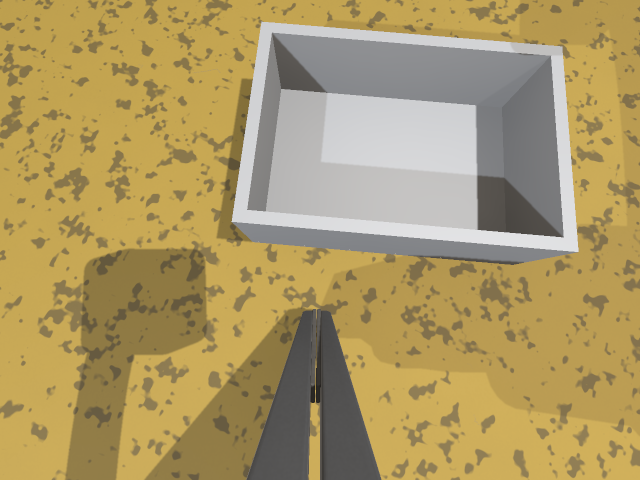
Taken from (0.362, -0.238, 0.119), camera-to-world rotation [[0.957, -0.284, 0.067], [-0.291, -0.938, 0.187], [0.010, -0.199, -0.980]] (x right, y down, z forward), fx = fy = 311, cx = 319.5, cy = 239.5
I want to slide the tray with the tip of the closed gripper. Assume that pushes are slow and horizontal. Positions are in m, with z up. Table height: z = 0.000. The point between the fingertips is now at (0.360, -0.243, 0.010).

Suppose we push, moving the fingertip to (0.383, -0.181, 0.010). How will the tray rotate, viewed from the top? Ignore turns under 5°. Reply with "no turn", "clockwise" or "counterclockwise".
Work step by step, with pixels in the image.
The push goes from (316, 318) to (326, 140).
In the image, it goes mostly up.
The center of mass is at (393, 157).
The push's line passes left of the center of mass.
Pushing up, left of the center of mass, turns it clockwise.
Answer: clockwise
